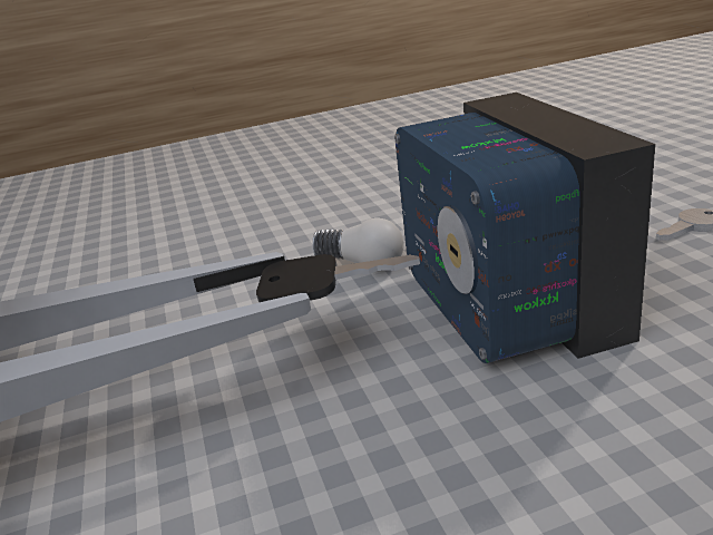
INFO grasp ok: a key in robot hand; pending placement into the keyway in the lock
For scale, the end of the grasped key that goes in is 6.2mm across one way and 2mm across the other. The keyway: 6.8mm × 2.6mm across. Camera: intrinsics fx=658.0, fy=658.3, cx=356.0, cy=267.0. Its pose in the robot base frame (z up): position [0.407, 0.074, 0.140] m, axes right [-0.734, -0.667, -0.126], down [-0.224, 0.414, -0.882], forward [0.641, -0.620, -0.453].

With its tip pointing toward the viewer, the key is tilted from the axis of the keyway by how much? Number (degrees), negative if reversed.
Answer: +17
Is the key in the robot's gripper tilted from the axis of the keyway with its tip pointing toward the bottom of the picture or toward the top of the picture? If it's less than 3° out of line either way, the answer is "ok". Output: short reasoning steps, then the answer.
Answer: Tip at (419, 260)
50 mm back along its center line: (275, 282)
If it were straight, that would be at (274, 295)
The difference has a component of 12.5 px toward the top of the picture
At about 2.99 px/mm, that's 12.5 / 2.99 = 4.2 mm
Its tail end leans asin(4.2 / 50) = 5° that way, so its tip points toward the bottom of the picture
Final answer: Down
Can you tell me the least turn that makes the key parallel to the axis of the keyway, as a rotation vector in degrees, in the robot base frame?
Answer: [3, -2, 17]
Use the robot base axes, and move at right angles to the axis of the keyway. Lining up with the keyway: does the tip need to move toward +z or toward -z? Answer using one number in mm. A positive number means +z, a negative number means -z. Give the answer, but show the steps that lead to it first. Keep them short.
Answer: Move toward the bottom of the picture ≈ -0.4 mm, along [-0.40, 0.25, -0.88]
Move away from the viewer ≈ -0.8 mm, along [0.75, -0.47, -0.47]
z: -0.4 × -0.88 + -0.8 × -0.47 = 0.7 mm
Final answer: +0.7
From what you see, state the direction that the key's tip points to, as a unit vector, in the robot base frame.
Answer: [-0.76, -0.65, 0.06]
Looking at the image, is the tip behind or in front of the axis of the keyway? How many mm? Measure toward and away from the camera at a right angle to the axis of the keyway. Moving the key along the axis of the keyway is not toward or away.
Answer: 0.8 mm behind
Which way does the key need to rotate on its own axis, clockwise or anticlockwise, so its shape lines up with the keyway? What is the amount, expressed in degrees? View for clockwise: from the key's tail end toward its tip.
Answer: Can't tell exactly from this view: somewhere between 13° clockwise and 15° anticlockwise. I'd look again from closer, or from another side.
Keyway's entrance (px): (453, 250)
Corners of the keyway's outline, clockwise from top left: (449, 243), (457, 251), (458, 258), (450, 250)
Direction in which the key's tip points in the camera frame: [0.98, -0.15, -0.11]
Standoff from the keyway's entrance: 12.3 mm
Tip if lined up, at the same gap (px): (419, 258)
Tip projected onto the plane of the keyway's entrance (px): (453, 252)
